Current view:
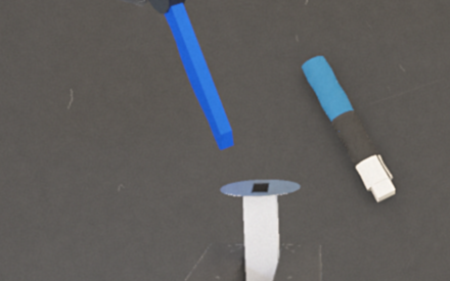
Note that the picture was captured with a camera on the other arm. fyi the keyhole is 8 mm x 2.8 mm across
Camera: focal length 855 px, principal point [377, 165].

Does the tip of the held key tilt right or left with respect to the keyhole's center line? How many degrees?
18 deg right

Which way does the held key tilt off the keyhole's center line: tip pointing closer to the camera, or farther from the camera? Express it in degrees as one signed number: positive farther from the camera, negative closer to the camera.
-4

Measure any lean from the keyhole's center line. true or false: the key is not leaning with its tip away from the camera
true

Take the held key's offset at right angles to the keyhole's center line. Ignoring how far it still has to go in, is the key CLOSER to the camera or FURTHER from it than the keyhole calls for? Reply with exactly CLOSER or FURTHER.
FURTHER

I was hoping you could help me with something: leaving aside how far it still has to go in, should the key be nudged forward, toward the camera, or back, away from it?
forward

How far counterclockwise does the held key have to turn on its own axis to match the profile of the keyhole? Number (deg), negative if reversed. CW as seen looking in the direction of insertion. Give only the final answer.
-22

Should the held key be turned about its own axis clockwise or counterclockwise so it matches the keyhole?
Clockwise
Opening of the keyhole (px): [260, 187]
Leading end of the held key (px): [226, 147]
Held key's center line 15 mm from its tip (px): [199, 76]
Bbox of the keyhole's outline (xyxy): [251, 182, 269, 193]
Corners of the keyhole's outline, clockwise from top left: [253, 183], [269, 182], [267, 192], [251, 193]
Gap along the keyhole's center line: 2.9 mm
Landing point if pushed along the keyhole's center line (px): [227, 161]
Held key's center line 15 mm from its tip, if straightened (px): [223, 72]
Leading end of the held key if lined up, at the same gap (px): [259, 171]
